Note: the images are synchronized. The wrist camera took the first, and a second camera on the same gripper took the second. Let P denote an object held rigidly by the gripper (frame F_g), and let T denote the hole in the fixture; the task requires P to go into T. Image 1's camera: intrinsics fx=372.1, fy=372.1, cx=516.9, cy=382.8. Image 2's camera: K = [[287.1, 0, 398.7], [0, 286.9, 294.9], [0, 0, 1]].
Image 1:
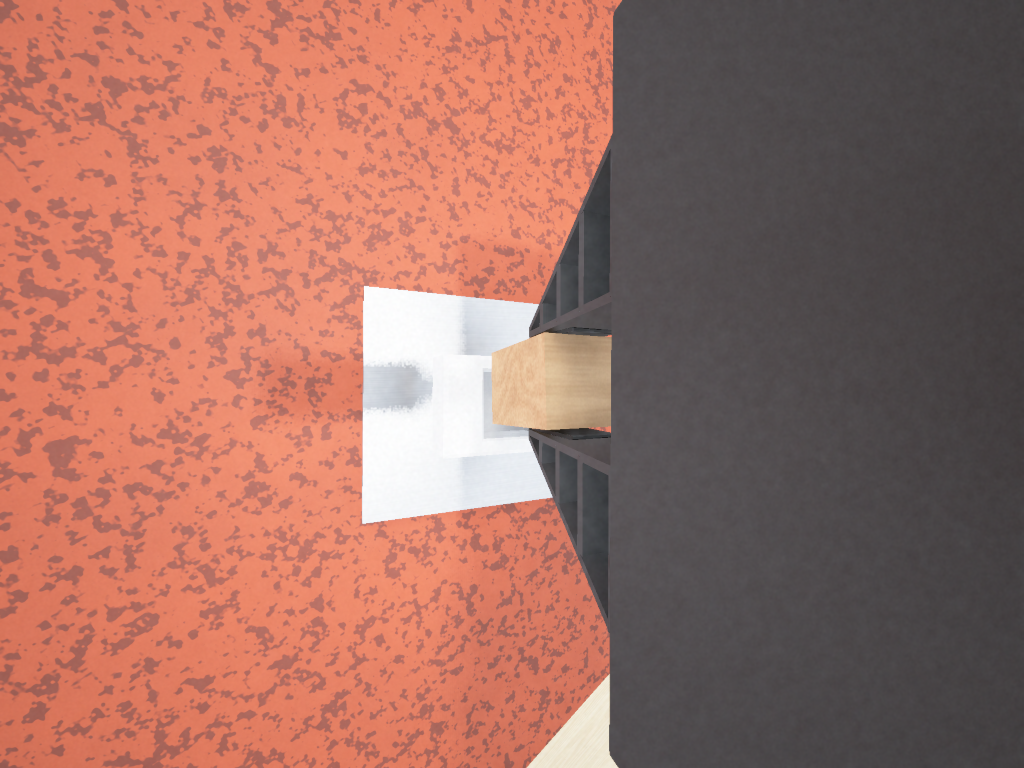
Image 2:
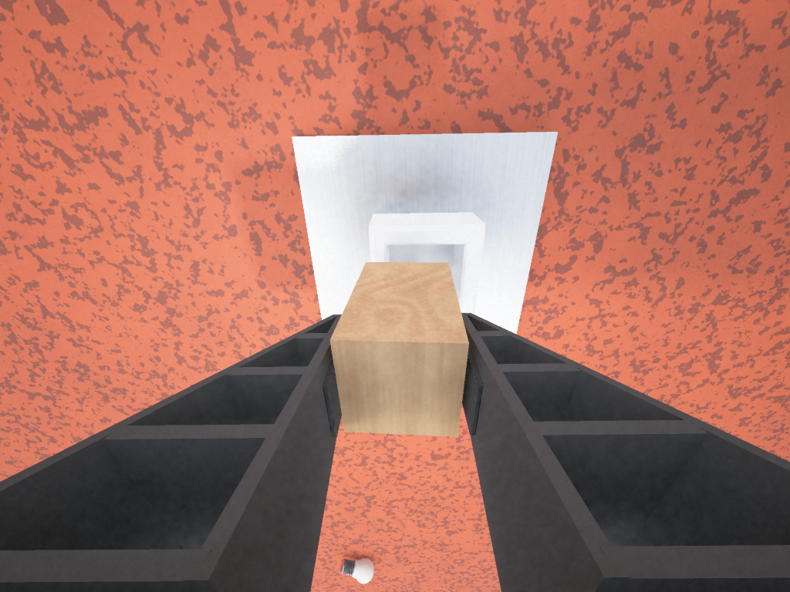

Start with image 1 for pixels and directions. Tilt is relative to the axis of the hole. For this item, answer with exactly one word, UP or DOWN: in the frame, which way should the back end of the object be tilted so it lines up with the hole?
DOWN
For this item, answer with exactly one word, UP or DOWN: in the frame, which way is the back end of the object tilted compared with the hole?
UP
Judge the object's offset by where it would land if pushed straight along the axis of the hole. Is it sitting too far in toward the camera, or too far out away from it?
Too far in toward the camera
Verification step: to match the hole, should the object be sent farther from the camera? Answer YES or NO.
YES
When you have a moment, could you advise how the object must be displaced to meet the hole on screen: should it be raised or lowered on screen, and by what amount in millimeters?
Lowered, 8 mm
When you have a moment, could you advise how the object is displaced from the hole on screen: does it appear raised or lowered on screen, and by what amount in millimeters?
Raised, 8 mm
